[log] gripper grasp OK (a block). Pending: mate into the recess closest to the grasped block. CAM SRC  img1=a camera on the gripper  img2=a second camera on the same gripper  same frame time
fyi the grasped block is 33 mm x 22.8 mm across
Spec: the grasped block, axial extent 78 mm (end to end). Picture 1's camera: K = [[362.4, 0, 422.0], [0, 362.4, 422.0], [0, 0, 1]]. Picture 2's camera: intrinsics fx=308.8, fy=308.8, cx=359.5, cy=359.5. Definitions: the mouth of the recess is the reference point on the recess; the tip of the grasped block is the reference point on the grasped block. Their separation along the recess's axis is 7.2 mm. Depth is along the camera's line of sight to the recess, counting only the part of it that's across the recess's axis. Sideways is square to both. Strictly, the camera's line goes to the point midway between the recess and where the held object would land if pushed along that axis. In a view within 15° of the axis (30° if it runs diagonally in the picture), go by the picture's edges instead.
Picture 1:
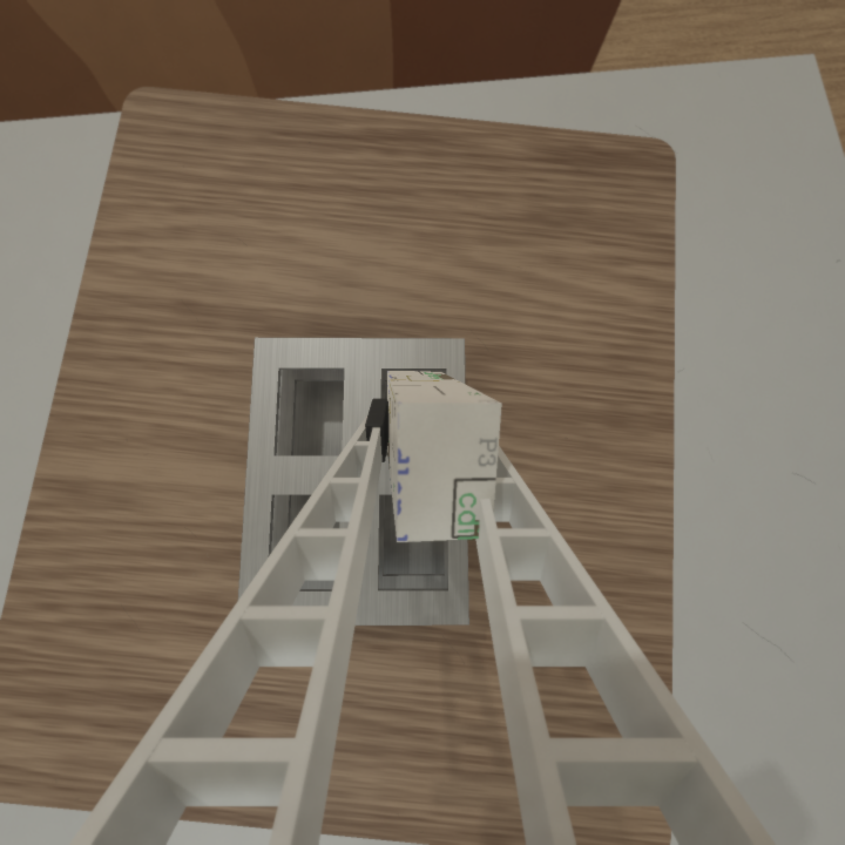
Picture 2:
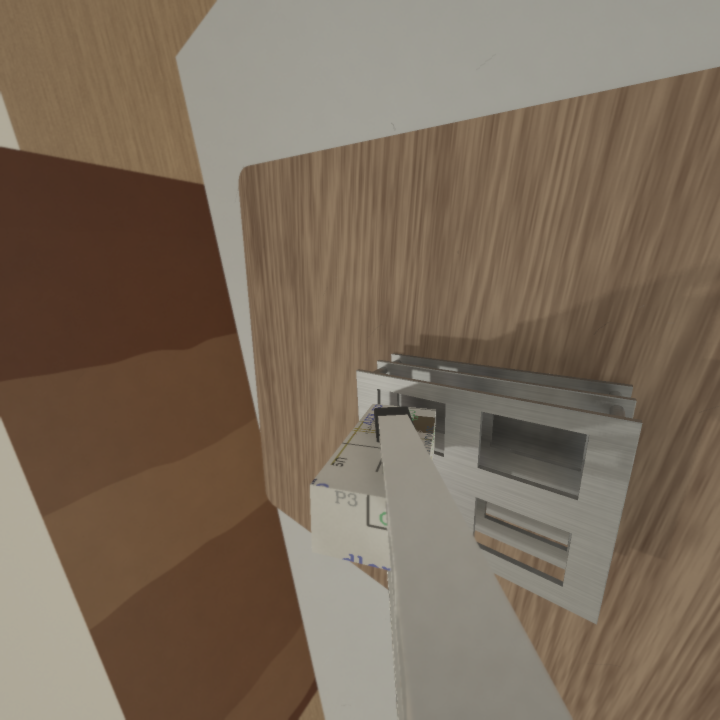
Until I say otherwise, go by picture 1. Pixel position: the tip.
(413, 409)
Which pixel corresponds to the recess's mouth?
(413, 411)
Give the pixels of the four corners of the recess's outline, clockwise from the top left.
(381, 368), (446, 368), (447, 456), (379, 456)
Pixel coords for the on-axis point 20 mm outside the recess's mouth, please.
(413, 403)
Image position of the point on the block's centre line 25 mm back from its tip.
(420, 422)
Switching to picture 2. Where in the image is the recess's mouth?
(409, 421)
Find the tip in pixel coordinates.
(402, 427)
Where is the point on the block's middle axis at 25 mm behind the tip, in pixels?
(394, 448)
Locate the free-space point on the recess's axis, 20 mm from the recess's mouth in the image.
(390, 437)
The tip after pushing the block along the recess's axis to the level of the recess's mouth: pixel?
(409, 421)
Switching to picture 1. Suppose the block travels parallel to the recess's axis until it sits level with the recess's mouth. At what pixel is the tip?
(413, 411)
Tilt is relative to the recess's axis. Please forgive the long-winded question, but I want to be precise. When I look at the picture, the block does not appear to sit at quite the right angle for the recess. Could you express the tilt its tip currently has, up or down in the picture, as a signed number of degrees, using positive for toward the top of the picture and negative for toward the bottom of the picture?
+21°
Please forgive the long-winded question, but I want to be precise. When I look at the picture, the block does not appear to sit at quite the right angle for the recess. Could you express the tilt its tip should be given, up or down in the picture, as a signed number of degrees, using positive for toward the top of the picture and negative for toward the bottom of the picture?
-21°
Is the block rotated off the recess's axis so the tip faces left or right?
left
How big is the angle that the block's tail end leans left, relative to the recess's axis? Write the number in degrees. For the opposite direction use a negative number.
-6
